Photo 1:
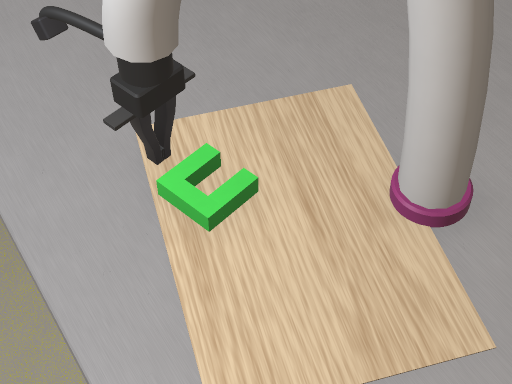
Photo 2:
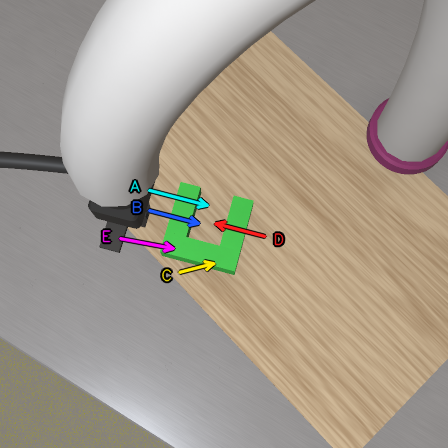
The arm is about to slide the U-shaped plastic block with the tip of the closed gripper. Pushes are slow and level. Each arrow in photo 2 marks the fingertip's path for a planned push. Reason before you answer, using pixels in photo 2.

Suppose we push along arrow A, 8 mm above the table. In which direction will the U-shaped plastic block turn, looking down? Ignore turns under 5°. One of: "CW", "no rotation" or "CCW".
Center of mass: (206, 233)
Path: (149, 190) to (206, 205)
Looking along the push, its line passes 31 mm left of the center of mass.
Pushing on the left turns it clockwise.
Answer: CW
